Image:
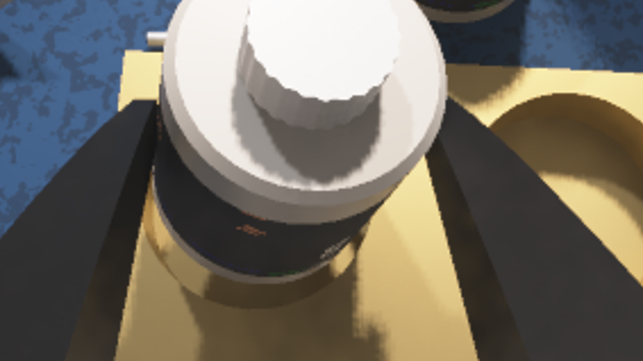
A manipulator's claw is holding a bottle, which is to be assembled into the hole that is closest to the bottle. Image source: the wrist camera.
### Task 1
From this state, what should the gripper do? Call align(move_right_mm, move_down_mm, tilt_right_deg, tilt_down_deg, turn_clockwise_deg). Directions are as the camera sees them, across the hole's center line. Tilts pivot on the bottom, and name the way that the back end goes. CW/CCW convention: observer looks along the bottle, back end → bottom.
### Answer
align(-1.6, 0.1, -12, 5, 0)
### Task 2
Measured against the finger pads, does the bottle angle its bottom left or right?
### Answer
Left
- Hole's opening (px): (255, 190)
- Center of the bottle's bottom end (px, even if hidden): (259, 181)
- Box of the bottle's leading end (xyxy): [160, 91, 355, 277]
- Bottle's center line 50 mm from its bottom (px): (297, 93)
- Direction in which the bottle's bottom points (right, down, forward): [-0.17, 0.39, 0.91]
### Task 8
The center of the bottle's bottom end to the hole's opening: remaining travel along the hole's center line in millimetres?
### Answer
Unclear when looking along the axis: roughly 0 to 17 mm. A look from the side would settle it.
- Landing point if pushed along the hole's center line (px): (262, 190)
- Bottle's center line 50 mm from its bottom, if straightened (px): (240, 115)
